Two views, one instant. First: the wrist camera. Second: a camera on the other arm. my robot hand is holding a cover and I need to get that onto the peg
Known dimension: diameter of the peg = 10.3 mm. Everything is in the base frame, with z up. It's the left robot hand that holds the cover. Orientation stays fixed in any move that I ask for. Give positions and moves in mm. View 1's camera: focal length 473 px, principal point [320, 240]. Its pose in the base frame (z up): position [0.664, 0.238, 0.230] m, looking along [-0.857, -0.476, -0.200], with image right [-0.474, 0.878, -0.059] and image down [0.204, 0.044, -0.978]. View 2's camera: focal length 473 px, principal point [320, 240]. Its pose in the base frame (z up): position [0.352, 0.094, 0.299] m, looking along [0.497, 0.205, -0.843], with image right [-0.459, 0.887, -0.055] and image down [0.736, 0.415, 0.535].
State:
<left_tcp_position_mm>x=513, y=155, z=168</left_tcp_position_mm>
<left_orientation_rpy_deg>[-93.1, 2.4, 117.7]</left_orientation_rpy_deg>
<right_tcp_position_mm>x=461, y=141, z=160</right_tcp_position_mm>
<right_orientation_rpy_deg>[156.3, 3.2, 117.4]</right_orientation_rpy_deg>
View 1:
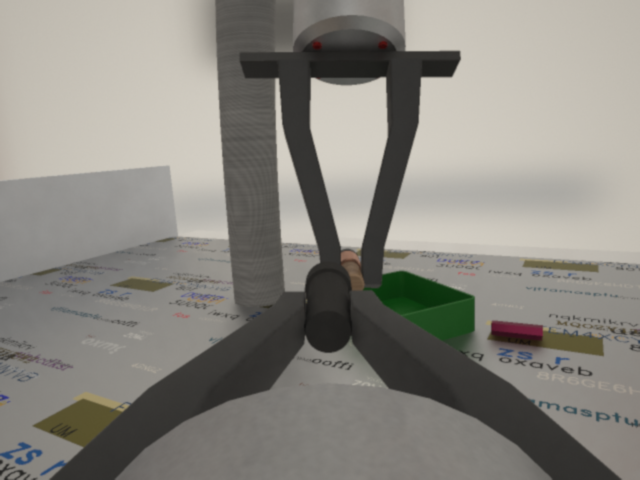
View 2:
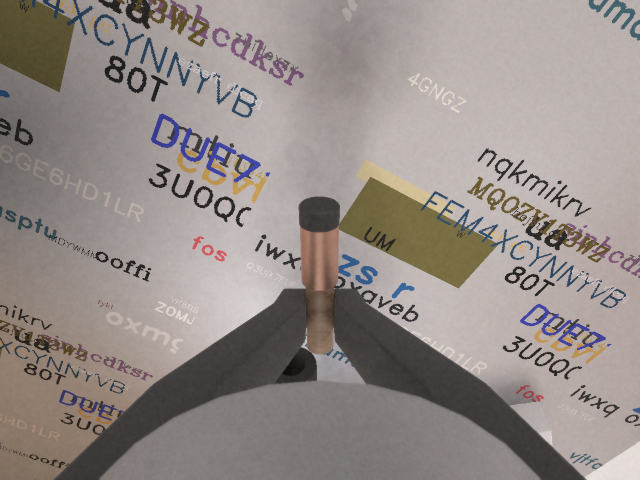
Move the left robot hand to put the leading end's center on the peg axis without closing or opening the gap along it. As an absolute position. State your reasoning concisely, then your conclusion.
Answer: Now at x=513, y=155, z=168
Move by x=-5, y=10, z=-3
x: 513 - 5 = 508
y: 155 + 10 = 165
z: 168 - 3 = 165
Answer: x=508, y=165, z=165

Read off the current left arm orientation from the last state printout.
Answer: [-93.1, 2.4, 117.7]
